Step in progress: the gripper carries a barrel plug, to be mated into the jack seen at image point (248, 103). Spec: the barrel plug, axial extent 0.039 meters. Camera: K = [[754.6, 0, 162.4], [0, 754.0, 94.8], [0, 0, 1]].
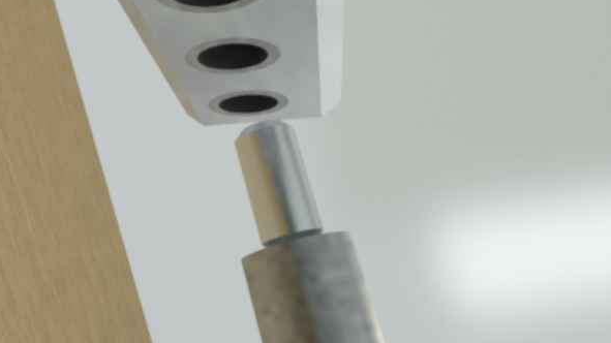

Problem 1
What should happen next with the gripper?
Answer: Tilt the barrel plug's rear end 11.5 degrees left, pivoting on its tip. Move the barrel plug 0.001 m left and 0.009 m to the far side. Then push it straight in.
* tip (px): (261, 127)
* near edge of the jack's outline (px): (247, 94)
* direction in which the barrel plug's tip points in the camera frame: [-0.22, -0.91, 0.35]
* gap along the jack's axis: 0.005 m
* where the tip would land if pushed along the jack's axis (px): (258, 72)
